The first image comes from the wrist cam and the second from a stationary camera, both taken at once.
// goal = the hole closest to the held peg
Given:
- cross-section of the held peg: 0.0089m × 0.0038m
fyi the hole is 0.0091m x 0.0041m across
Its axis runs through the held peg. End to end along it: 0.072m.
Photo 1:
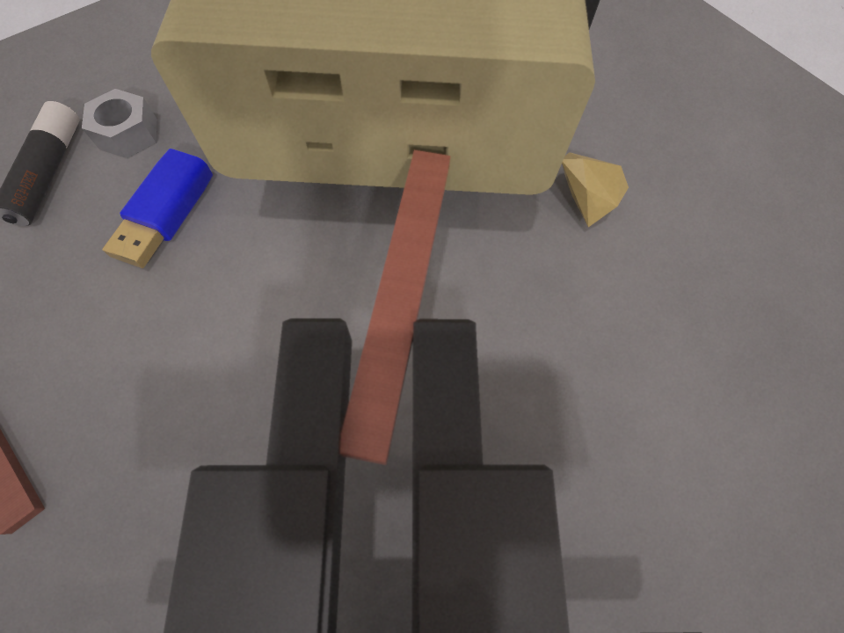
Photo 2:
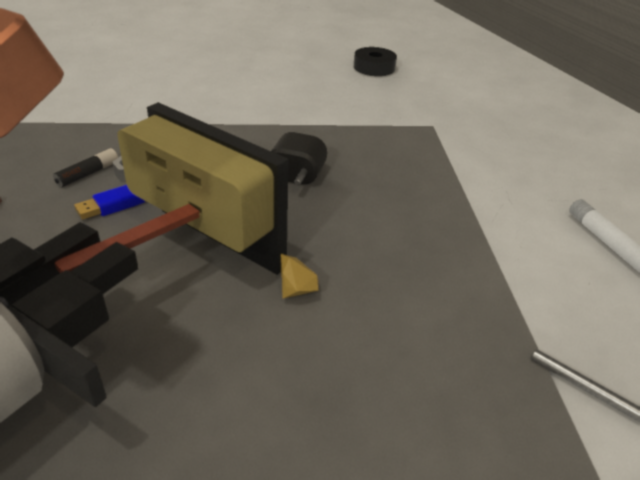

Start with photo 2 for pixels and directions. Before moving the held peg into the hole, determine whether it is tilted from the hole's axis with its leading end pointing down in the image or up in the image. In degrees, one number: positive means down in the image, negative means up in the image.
7

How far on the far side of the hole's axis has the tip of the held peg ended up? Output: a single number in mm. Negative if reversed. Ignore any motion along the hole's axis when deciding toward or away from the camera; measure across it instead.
-1

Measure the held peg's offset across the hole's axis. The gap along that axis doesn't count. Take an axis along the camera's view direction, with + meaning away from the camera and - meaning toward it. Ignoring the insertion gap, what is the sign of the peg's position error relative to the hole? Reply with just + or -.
-

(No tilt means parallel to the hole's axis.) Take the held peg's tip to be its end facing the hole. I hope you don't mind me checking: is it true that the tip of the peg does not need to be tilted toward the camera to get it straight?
Yes

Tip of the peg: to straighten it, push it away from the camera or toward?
Away

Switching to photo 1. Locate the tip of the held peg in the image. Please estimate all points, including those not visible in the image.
(432, 158)

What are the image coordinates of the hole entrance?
(427, 152)

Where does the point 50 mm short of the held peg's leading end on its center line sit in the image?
(388, 346)

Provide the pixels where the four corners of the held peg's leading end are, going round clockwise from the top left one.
(414, 149), (450, 155), (449, 166), (414, 160)

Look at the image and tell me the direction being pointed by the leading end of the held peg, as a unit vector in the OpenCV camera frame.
[0.18, -0.89, 0.42]

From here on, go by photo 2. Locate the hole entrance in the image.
(195, 208)

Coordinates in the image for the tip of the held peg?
(194, 210)

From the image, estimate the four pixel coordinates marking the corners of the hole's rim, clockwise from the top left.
(188, 201), (201, 208), (201, 214), (189, 208)

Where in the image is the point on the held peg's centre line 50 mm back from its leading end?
(105, 249)

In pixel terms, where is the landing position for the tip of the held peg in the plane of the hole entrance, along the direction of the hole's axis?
(196, 209)

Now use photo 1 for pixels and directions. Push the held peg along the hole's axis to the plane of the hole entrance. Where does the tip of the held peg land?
(432, 152)
